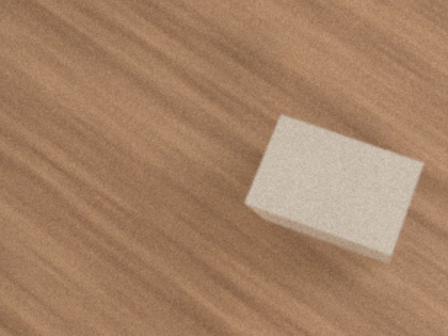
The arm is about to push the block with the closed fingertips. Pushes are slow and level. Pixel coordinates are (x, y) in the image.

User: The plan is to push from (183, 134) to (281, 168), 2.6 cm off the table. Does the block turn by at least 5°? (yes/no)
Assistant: no
